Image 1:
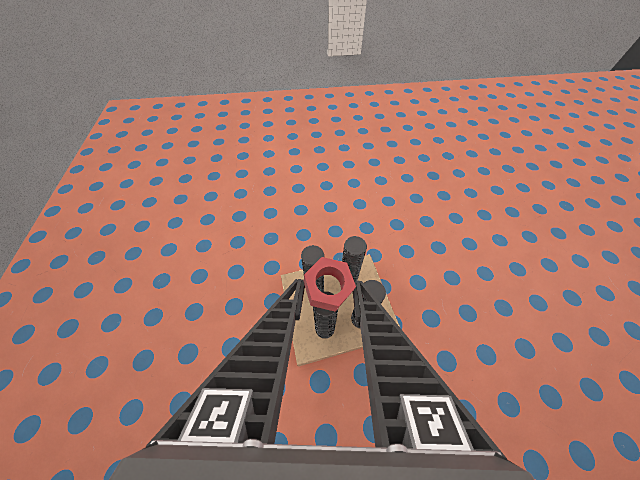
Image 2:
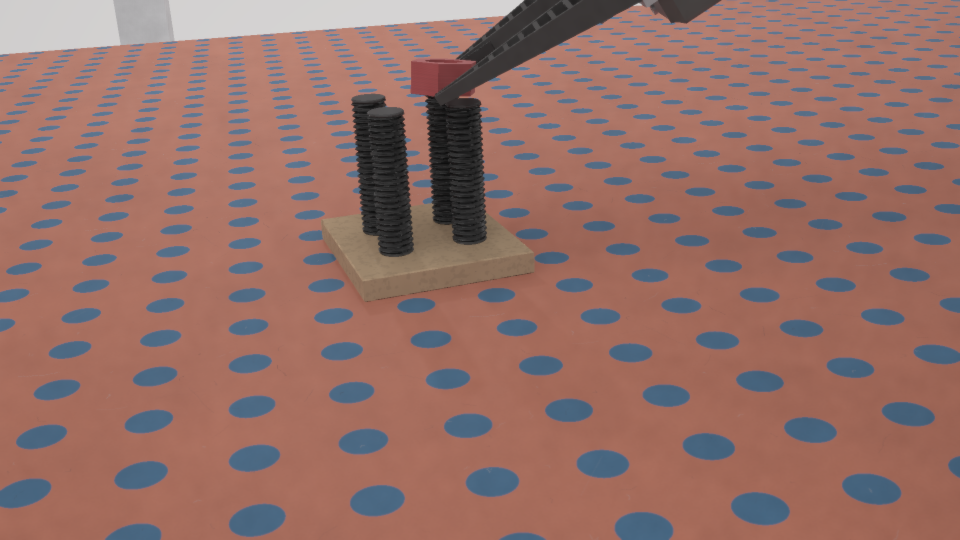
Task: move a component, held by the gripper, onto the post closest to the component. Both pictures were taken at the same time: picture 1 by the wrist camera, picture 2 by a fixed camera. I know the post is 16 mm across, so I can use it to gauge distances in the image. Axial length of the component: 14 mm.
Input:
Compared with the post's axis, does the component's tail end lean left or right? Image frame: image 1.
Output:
right
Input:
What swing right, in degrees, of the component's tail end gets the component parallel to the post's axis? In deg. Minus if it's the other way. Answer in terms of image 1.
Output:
-6
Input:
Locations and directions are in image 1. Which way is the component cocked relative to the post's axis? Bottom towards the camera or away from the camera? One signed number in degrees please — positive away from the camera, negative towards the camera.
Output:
5
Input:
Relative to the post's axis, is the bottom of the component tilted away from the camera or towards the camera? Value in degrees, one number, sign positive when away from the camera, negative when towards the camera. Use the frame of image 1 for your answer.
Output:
5
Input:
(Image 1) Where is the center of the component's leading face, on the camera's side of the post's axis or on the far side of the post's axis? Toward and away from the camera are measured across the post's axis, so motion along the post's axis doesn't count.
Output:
far side
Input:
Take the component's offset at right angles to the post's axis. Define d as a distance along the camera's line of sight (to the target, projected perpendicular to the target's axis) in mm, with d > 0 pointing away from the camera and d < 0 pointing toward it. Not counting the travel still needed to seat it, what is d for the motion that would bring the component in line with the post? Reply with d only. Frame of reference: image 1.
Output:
-8.3
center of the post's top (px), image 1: [325, 303]
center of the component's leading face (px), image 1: [327, 287]
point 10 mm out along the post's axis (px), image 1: [325, 297]
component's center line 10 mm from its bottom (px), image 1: [329, 282]
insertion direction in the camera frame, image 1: [-0.01, 0.54, 0.84]
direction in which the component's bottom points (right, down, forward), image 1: [-0.11, 0.47, 0.88]
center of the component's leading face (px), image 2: [443, 93]
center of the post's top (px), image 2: [463, 101]
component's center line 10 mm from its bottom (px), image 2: [443, 69]
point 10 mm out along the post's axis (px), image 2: [461, 78]
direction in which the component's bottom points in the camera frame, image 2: [-0.03, 0.96, 0.27]
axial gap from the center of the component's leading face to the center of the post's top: 3.8 mm
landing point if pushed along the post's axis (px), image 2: [443, 102]
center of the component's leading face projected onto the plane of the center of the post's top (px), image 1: [327, 290]
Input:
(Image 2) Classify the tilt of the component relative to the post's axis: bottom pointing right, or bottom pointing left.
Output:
left
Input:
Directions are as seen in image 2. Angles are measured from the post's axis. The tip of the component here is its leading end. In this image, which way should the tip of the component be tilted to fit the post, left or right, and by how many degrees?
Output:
Right, 5 degrees
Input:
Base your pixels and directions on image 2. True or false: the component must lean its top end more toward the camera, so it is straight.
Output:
True
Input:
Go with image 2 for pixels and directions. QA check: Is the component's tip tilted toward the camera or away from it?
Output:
The tip is tilted 6° toward the camera.
